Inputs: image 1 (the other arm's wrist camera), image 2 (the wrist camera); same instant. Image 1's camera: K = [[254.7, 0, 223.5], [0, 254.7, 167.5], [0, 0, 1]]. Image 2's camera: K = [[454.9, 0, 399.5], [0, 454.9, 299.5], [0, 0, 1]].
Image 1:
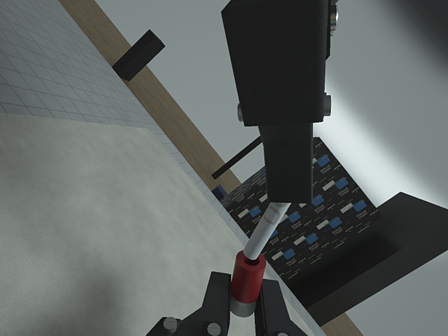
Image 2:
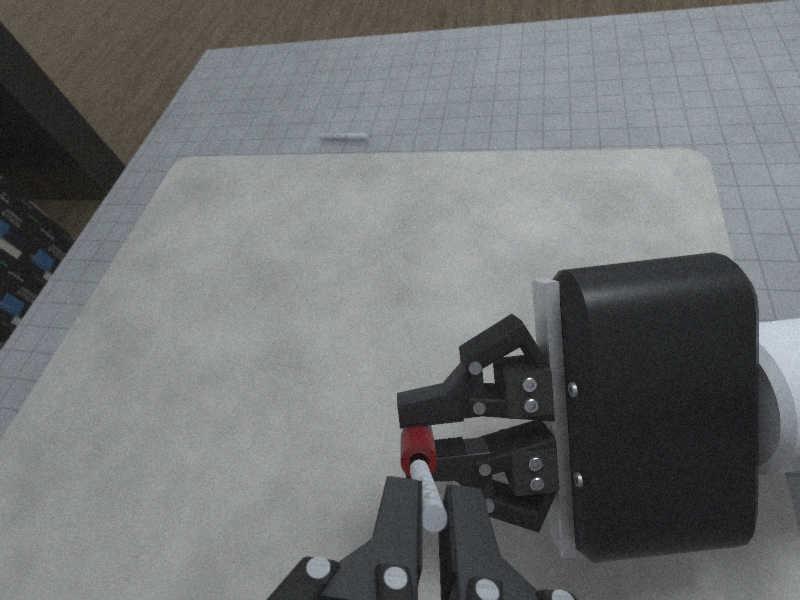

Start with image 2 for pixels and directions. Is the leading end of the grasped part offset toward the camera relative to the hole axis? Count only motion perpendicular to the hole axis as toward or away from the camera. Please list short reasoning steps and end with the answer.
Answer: Image 2: tip at (419, 469), hole at (418, 462)
Image 1: tip at (250, 253), hole at (251, 259)
Let g be the gap along the axis, d the offset away from image 2's camera, and s the offset to the right in image 2
s ≈ -0.1 mm
In image 2 it looks 2.2 mm out along the axis: 0.48 g + 0.88 d = 2.2
In image 1 it looks 2.2 mm out along the axis: 0.77 g - 0.1 d - 0.63 s = 2.2
Solving: g = 2.9 mm, d = 0.9 mm
So: No

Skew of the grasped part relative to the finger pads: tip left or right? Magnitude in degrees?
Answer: Left, 1°

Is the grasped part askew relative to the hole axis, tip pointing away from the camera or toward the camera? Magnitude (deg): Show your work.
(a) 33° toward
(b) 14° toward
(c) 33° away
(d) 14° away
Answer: If it were straight, the grasped part would be seen about 29° from end-on
It's seen about 15° from end-on
Its rear end leans 29 - 15 = 14° toward the camera, so its tip points away from the camera
So: d
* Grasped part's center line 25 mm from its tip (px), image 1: (278, 206)
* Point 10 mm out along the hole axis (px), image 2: (420, 478)
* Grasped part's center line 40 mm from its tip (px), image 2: (432, 512)
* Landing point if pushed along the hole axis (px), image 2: (418, 464)
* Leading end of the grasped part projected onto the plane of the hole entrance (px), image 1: (248, 259)

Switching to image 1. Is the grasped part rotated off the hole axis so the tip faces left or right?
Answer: Left
